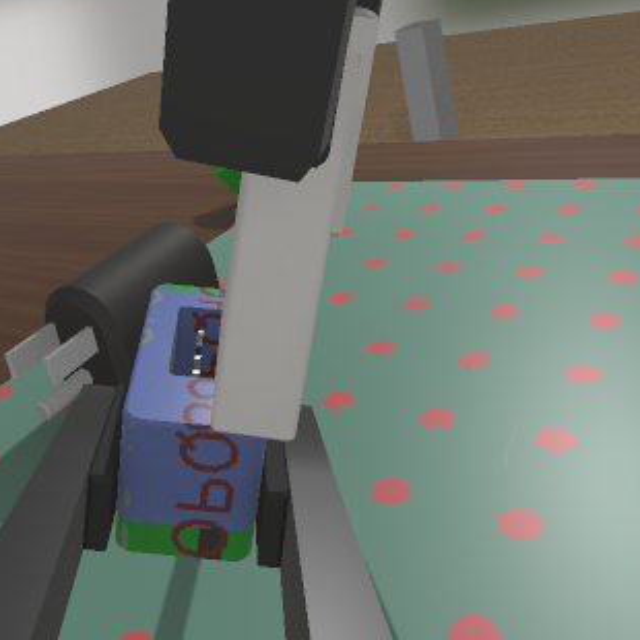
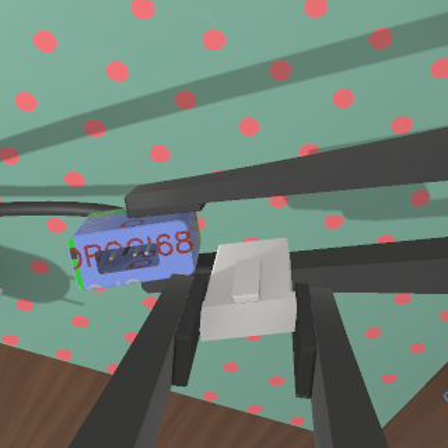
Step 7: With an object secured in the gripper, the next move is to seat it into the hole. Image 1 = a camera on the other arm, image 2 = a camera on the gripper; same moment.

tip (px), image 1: (253, 376)
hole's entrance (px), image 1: (199, 339)
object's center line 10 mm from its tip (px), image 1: (272, 248)
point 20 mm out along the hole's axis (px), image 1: (214, 181)
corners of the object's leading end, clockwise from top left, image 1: (220, 323), (286, 332), (295, 445), (209, 433)
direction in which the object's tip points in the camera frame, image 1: [-0.13, 0.96, 0.24]
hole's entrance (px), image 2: (127, 258)
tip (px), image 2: (254, 252)
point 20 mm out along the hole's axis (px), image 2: (105, 300)
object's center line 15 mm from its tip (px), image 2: (251, 285)
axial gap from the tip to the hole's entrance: 16.7 mm
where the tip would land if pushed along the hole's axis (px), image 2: (253, 223)
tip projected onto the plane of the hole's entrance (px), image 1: (230, 560)
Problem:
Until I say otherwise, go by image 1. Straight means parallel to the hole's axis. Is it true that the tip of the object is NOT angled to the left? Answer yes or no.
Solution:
no
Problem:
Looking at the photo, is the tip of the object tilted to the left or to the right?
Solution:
To the left.
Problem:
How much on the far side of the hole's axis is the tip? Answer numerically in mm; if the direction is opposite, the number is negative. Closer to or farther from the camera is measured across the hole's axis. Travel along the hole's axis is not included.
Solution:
-32.4
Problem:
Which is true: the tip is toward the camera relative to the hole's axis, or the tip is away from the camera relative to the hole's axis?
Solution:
toward
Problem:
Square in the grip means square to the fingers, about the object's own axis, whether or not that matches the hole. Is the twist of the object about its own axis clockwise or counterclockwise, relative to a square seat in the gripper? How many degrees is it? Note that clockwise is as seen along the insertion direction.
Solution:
counterclockwise, 12.3°
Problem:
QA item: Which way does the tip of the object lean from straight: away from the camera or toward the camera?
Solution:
The tip leans 2.4° toward the camera.
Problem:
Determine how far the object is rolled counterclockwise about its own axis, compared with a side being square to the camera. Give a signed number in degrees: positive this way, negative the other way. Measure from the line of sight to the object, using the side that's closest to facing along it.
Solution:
4.2
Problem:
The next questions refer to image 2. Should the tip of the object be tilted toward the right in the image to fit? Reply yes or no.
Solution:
no
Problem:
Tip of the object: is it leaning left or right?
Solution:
Right.
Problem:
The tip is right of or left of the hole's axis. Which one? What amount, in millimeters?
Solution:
right, 28.0 mm
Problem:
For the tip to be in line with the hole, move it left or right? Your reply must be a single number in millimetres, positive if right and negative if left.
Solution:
-28.0
